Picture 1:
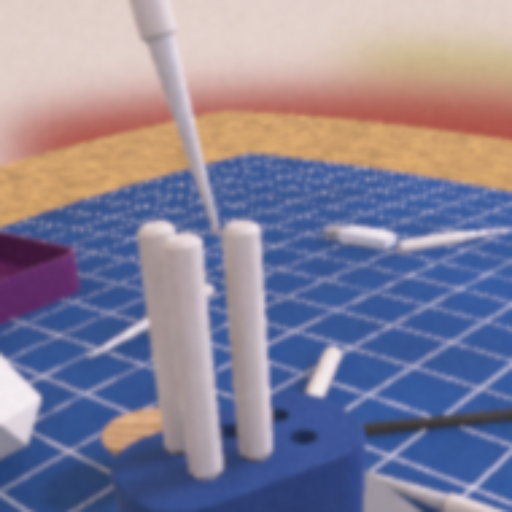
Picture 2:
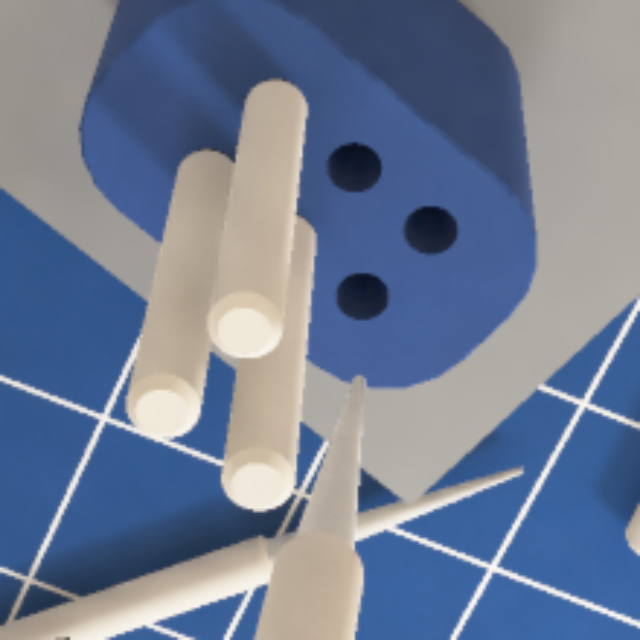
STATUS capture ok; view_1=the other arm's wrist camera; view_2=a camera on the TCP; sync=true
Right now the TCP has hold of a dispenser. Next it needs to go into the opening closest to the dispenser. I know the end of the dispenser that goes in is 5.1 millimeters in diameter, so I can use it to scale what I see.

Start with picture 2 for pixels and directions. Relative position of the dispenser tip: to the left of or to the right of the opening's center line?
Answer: right
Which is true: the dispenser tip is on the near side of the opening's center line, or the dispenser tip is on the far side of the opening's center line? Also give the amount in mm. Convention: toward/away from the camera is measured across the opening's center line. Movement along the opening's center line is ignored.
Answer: 0.2 mm to the far side
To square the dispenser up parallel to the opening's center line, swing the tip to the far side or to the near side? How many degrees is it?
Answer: 11° to the near side
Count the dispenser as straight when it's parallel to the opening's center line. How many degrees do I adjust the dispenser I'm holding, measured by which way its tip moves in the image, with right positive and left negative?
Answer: -3°
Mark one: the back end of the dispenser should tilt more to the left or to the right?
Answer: right
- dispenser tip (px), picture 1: [217, 234]
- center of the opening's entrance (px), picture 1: [229, 430]
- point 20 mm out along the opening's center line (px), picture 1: [222, 345]
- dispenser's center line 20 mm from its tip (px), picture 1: [188, 136]
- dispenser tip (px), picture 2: [359, 380]
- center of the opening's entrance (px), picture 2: [354, 167]
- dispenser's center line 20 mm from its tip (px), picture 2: [341, 466]
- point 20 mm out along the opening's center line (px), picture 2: [349, 256]
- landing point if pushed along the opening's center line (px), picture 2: [368, 170]
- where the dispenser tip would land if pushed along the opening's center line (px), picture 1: [233, 427]
